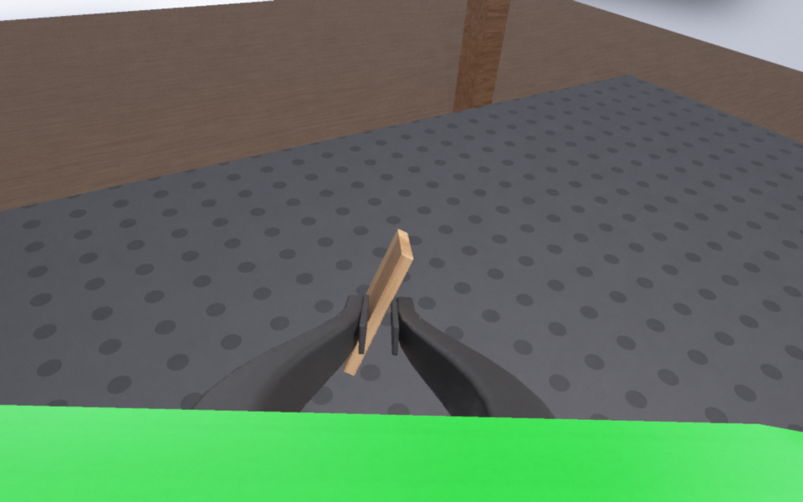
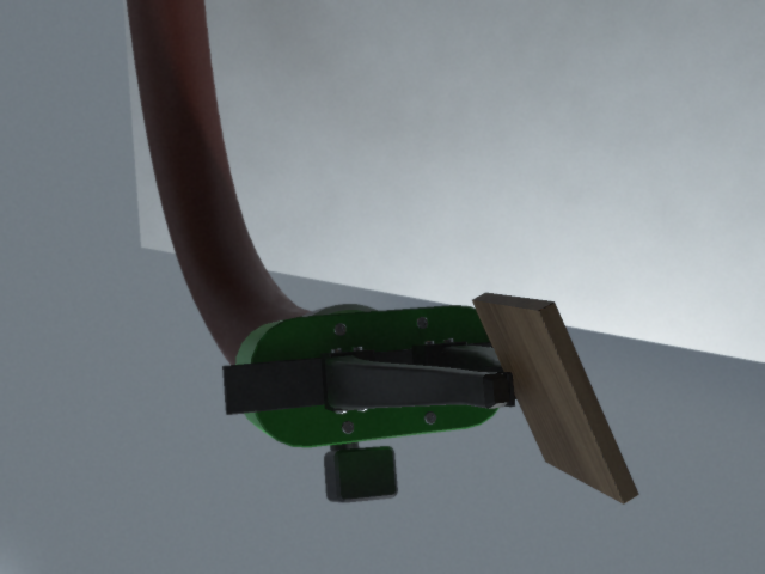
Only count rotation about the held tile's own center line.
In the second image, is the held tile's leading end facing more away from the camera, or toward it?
toward

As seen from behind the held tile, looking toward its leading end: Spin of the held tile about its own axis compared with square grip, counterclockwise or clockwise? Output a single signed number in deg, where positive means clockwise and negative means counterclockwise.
+23.0

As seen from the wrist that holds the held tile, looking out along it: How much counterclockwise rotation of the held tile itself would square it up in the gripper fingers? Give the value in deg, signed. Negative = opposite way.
+23.0
